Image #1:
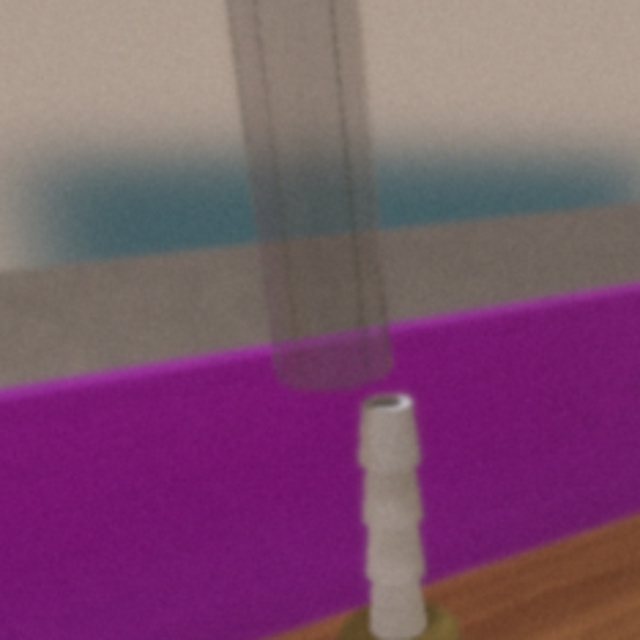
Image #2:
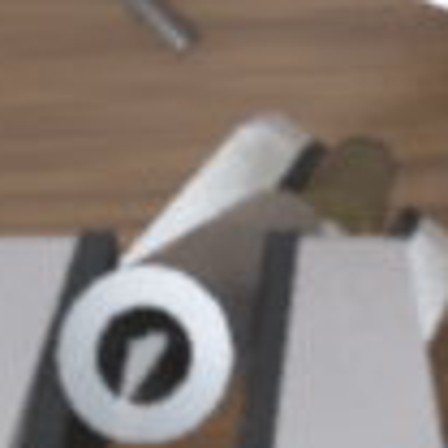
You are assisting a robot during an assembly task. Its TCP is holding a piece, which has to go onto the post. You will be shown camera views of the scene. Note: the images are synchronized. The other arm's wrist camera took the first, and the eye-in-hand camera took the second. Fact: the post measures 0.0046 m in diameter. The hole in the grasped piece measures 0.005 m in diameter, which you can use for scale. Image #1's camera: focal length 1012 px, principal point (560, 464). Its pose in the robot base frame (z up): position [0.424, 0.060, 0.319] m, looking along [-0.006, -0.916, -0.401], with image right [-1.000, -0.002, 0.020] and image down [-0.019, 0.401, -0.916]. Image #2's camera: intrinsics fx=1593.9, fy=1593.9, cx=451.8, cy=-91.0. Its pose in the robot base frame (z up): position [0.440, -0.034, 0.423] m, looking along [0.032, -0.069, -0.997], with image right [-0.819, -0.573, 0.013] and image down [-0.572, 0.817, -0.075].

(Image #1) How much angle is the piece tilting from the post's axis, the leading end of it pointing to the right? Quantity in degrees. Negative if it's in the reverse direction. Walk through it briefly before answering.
Leading end at (334, 373)
20 mm back along its center line: (303, 91)
If it were straight, that would be at (314, 91)
The difference has a component of 10.8 px to the left
At about 15.19 px/mm, that's 10.8 / 15.19 = 0.7 mm
Its tail end leans asin(0.7 / 20) = 2° that way, so its leading end points to the right
=> 2
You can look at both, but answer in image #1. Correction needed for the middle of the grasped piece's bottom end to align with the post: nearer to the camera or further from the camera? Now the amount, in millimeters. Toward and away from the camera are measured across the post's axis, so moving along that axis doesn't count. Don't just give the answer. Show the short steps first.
Leading end at (334, 373), post at (386, 402)
Gap along the axis ≈ 1.9 mm
Pushed straight on, it lands at (336, 396)
Its miss has a component of 8.3 px further from the camera
Scale that way ≈ 4.49 px/mm
Offset = 8.3 / 4.49 = 1.8 mm
=> Nearer, 1.8 mm
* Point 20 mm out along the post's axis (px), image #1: (372, 123)
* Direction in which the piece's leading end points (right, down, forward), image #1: [0.02, 0.92, 0.40]
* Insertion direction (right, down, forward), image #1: [-0.02, 0.92, 0.40]
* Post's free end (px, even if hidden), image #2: (307, 279)
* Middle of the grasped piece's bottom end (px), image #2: (272, 242)
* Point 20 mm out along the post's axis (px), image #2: (284, 325)
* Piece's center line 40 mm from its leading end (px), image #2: (177, 325)
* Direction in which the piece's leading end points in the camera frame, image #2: [0.02, 0.09, 1.00]
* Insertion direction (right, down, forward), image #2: [-0.01, 0.07, 1.00]
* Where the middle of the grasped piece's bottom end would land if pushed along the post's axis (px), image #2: (274, 239)
